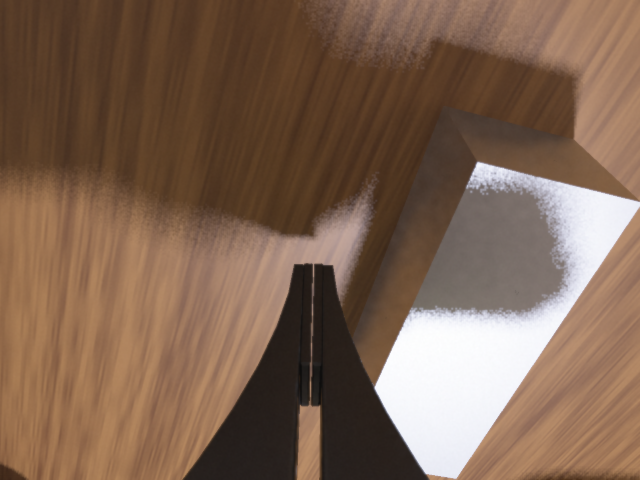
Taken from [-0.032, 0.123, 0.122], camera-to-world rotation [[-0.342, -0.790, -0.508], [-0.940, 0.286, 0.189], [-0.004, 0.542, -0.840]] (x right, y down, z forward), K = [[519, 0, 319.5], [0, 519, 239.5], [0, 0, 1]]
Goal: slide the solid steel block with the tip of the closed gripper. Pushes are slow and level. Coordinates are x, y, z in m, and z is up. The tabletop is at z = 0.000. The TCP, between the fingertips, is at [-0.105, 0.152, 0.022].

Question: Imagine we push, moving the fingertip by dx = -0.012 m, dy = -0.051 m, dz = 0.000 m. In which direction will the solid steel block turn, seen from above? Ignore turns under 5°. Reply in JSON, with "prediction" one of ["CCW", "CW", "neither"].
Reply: {"prediction": "CW"}
